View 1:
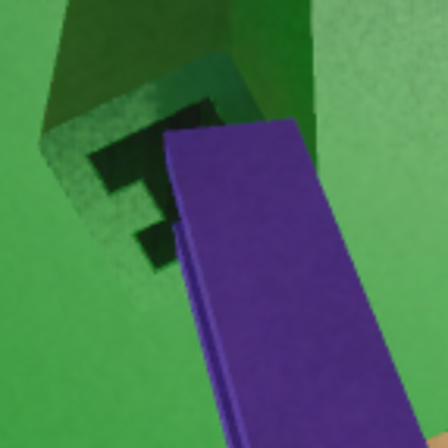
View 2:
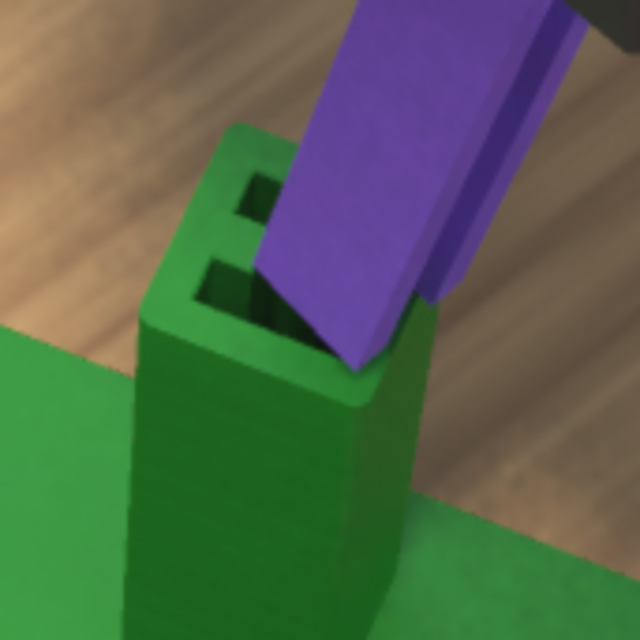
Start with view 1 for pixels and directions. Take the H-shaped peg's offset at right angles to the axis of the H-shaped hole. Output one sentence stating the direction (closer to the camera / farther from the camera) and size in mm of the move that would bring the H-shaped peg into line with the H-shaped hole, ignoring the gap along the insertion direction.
Move it 1.5 mm farther from the camera.
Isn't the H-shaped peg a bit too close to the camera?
Yes
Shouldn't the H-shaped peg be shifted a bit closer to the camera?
No
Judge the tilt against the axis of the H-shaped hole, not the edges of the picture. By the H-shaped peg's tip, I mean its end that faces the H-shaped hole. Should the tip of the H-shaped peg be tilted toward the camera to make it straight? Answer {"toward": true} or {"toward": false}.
{"toward": true}
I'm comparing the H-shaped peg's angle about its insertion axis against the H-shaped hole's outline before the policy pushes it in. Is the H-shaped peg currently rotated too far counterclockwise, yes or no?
No.
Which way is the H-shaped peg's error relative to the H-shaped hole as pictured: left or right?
Right
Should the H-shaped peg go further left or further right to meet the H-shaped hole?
left
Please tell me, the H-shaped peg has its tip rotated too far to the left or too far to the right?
Too far to the left.
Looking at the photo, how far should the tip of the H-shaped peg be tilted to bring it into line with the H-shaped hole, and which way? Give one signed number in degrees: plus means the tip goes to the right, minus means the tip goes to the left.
8.0°
